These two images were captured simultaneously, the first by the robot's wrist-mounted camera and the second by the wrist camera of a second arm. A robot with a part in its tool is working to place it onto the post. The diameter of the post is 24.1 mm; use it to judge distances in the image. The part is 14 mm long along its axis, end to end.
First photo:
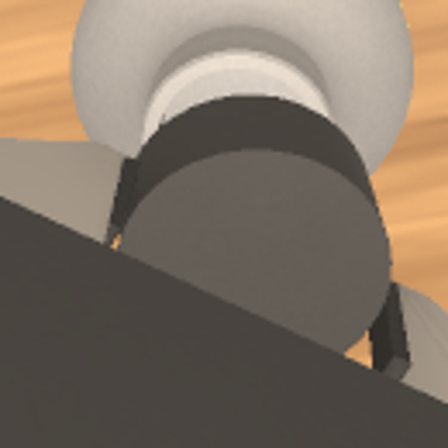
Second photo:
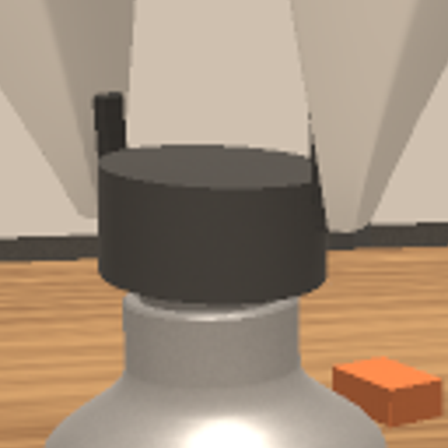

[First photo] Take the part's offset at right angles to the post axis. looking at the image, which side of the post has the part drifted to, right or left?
right

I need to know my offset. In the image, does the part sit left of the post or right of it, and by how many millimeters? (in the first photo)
Right of it, 1 mm

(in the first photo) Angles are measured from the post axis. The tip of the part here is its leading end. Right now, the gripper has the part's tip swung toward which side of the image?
Left

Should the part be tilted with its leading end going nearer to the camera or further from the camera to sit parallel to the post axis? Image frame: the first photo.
further

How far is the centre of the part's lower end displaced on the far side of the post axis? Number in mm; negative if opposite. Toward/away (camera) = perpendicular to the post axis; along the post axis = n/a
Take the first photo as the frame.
6
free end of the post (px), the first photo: (237, 144)
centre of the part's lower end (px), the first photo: (247, 206)
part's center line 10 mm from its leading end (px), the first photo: (251, 251)
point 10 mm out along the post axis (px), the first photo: (236, 181)
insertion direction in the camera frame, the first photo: [0.07, -0.36, 0.93]
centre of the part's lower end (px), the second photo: (213, 273)
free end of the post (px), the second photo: (210, 295)
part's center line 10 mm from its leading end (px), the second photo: (214, 197)
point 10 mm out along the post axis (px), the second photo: (208, 221)
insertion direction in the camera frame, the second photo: [0.00, 0.95, 0.30]
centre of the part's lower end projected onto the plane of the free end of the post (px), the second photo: (214, 306)
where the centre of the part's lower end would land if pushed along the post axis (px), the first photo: (247, 189)

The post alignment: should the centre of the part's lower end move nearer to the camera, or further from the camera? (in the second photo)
further
